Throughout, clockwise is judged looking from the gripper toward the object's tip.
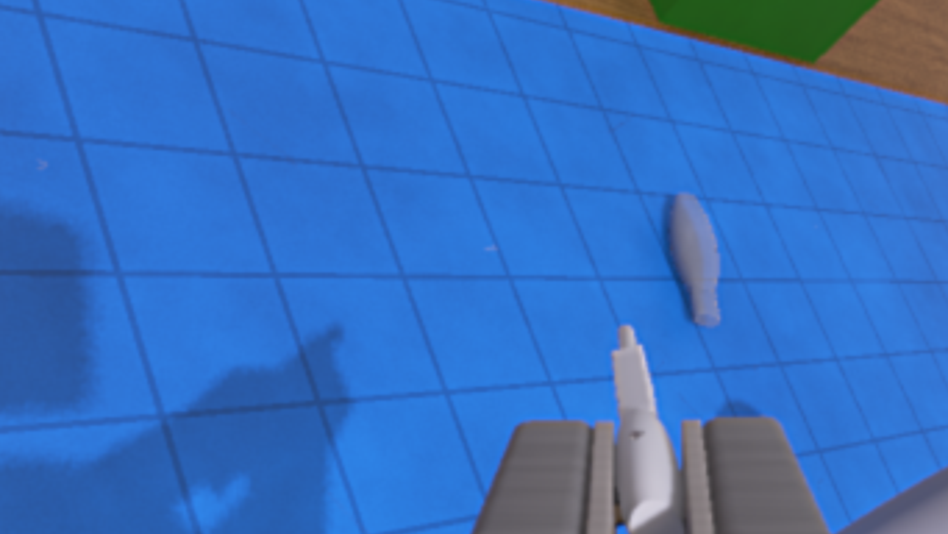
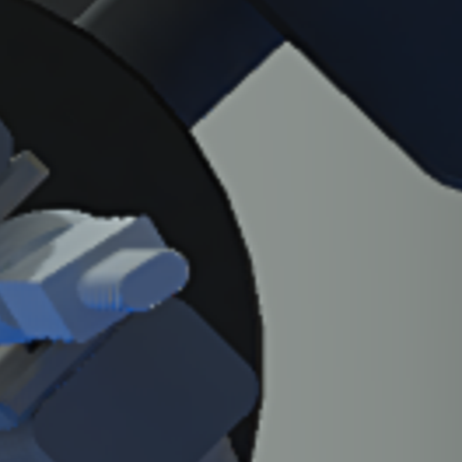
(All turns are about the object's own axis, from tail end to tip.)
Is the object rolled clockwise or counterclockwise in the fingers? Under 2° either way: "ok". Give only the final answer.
counterclockwise
